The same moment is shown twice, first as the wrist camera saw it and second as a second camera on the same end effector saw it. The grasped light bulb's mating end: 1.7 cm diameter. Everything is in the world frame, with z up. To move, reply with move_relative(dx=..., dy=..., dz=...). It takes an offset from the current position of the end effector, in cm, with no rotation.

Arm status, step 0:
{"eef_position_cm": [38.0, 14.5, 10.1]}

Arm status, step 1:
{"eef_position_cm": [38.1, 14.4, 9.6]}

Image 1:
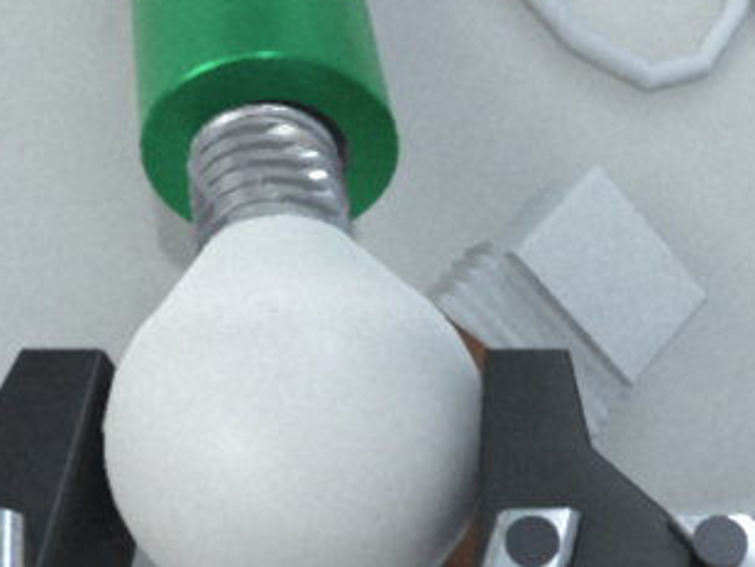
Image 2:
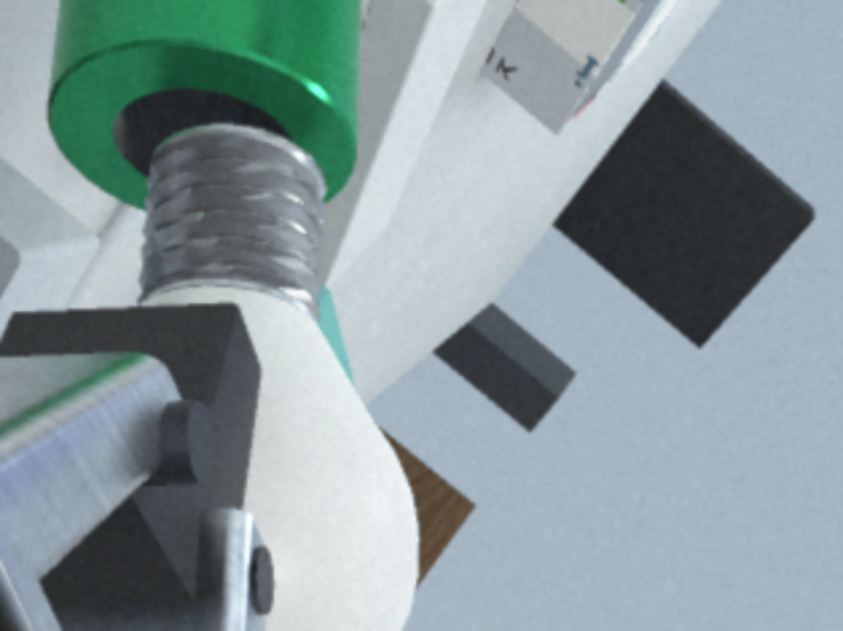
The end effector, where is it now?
[38.1, 14.4, 9.6]
